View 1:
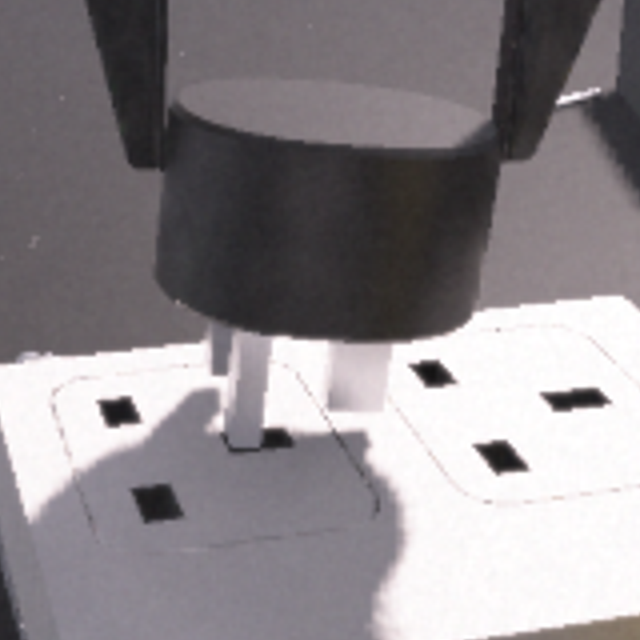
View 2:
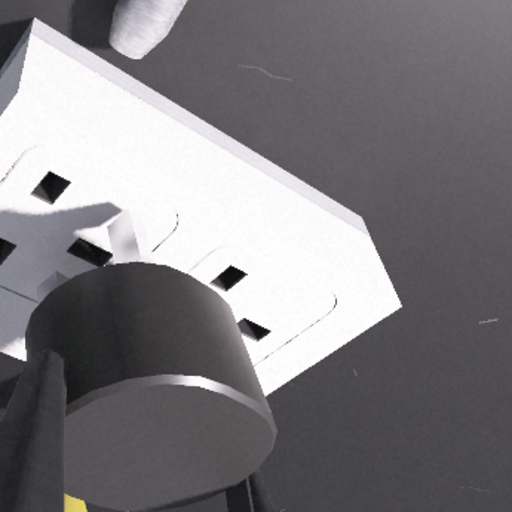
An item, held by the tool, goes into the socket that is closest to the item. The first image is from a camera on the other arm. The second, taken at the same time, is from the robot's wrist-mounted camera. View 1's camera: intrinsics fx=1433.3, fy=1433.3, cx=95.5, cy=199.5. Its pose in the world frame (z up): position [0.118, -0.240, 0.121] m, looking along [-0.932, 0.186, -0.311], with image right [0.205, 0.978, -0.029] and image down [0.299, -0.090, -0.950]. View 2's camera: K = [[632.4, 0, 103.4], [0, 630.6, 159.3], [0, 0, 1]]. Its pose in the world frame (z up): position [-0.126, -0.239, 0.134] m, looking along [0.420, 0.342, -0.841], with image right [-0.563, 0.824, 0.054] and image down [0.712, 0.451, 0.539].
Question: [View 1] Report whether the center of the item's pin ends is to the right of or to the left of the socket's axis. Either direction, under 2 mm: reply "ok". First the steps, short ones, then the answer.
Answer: Leading end at [298, 405], socket at [205, 446]
Gap along the axis ≈ 3.3 mm
Pushed straight in, it lands at [296, 426]
Its miss has a component of 90.8 px right
Scale that way ≈ 7.31 px/mm
Offset = 90.8 / 7.31 = 12.4 mm
Final answer: Right
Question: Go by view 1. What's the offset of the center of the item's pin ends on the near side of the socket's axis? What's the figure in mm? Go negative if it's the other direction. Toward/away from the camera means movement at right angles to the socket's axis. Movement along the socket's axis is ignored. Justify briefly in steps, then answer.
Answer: View 1: leading end at [298, 405], socket at [205, 446]
View 2: leading end at [119, 270], socket at [61, 239]
Let g be the gap along the axis, d the offset away from view 1's camera, and s the offset to the right in view 1
s ≈ 12.4 mm
In view 1 it looks 6.1 mm out along the axis: 0.83 g + 0.56 d - 0.02 s = 6.1
In view 2 it looks 5.8 mm out along the axis: 0.71 g - 0.48 d + 0.52 s = 5.8
Solving: g = 3.4 mm, d = 6.3 mm
Final answer: -6.3
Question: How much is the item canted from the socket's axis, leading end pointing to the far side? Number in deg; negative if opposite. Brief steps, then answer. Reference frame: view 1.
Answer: If it were straight, the item would be seen about 58° from end-on
It's seen about 66° from end-on
Its back end leans 66 - 58 = 8° to the far side, so its leading end points to the near side
Final answer: -8
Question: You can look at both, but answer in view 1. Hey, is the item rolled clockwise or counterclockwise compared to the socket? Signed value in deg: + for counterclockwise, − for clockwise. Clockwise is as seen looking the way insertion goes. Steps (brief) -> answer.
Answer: Across its leading end, its midline runs from [215, 401] to [379, 409]
Matched to the socket, that would run from [218, 407] to [375, 403]
So it's rolled about 10° clockwise
Final answer: -10
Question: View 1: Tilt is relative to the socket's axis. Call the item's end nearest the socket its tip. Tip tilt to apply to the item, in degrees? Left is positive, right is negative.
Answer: -4°
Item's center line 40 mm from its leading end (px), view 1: [333, 125]
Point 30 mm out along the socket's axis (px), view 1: [210, 248]
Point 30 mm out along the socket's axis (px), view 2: [51, 358]
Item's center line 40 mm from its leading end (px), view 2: [155, 443]
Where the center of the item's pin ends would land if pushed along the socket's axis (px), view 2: [118, 259]
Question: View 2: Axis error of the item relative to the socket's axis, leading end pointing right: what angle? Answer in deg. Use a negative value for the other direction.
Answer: -8
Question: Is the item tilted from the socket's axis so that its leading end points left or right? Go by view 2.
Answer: Left
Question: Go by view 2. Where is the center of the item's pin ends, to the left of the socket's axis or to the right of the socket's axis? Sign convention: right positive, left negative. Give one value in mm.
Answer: 12.8
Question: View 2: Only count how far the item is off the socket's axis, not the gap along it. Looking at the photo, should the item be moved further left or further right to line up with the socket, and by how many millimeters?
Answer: Further left, 12.8 mm
